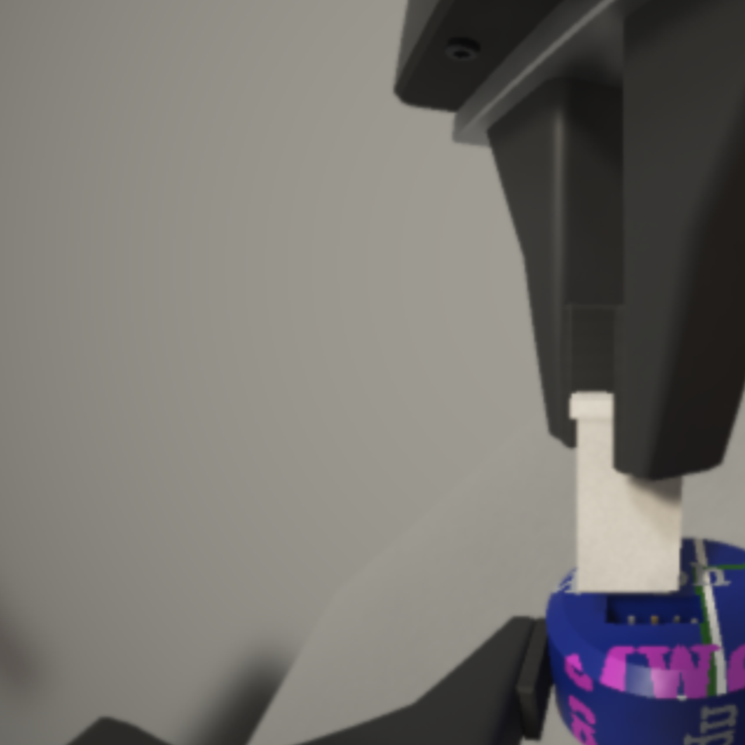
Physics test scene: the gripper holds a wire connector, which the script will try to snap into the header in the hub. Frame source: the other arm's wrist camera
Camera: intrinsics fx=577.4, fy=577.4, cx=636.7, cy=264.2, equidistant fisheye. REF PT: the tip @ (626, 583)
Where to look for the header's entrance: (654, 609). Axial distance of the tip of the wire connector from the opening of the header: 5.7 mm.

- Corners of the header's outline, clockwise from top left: (607, 596), (700, 595), (704, 622), (604, 623)
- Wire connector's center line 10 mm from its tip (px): (628, 511)
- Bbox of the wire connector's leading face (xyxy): [577, 573, 678, 593]
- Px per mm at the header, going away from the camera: 4.5
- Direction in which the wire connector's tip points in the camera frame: [-0.02, 1.00, -0.08]
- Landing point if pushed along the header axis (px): (627, 617)
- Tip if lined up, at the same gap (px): (654, 576)
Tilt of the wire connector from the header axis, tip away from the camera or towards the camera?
Towards
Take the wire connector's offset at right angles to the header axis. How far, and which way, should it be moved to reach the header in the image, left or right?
3.5 mm right
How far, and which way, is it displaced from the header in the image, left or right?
3.5 mm left
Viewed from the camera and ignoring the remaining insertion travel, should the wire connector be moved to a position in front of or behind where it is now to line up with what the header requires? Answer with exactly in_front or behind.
behind
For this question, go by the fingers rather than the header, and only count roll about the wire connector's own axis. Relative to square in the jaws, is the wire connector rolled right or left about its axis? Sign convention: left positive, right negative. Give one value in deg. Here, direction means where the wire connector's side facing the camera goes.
28
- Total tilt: 9°
